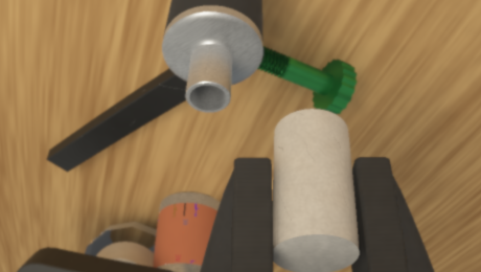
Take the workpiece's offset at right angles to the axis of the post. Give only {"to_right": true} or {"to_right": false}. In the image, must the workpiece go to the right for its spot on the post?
{"to_right": false}
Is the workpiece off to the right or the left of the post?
It's off to the right.
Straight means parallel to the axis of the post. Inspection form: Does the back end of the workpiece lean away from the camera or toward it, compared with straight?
The back end leans 2° toward the camera.
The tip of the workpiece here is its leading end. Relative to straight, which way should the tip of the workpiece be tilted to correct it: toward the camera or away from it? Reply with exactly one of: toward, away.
toward
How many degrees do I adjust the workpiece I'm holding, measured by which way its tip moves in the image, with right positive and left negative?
-2°
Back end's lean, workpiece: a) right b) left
b
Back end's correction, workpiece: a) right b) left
a
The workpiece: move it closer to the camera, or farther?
Farther
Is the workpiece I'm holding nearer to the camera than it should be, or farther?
It's nearer than it should be.
